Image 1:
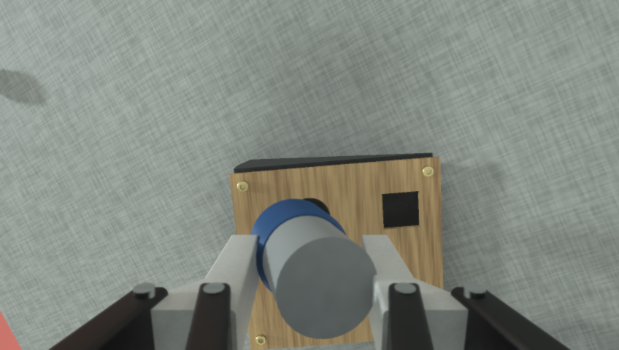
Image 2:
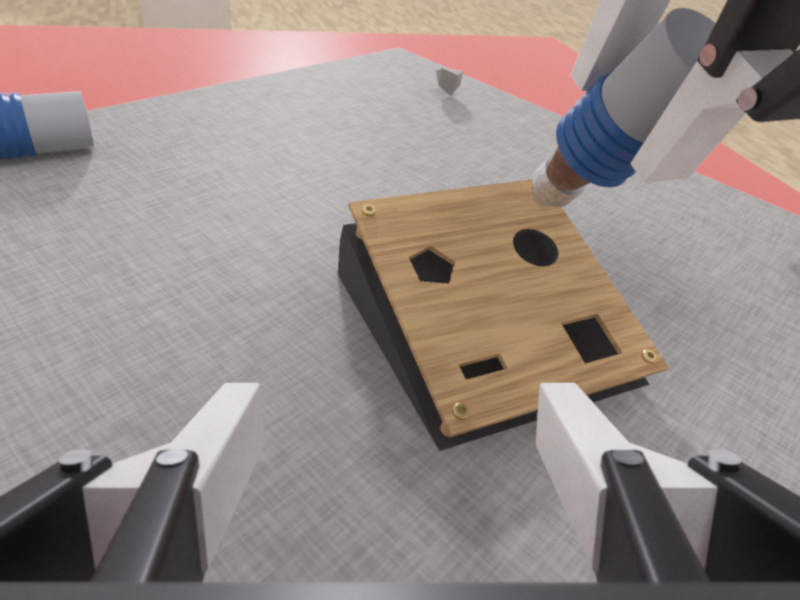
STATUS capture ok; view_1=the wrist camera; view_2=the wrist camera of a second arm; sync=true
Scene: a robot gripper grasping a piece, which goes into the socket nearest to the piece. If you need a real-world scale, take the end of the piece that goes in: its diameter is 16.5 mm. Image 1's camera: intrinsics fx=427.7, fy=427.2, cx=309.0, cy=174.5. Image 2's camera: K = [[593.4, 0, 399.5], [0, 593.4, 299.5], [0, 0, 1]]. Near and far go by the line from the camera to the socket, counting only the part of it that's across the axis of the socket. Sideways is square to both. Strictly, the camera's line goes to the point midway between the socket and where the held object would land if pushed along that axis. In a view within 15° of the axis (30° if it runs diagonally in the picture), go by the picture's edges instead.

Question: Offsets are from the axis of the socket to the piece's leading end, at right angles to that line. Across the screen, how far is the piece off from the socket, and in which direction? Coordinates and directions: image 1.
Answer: 13 mm to the left
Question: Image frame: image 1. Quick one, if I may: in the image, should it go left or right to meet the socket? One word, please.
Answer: right
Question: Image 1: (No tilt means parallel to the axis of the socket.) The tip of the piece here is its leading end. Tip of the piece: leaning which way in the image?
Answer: Left
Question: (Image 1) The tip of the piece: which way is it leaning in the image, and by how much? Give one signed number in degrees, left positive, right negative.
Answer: 13°
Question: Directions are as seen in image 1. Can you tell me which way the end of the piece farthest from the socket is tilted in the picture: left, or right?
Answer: Right
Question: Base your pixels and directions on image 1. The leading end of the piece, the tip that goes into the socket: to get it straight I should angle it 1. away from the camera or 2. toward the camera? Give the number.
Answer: 2
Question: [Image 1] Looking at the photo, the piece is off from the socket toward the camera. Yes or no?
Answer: Yes
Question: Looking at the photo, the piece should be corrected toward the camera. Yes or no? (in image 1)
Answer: No
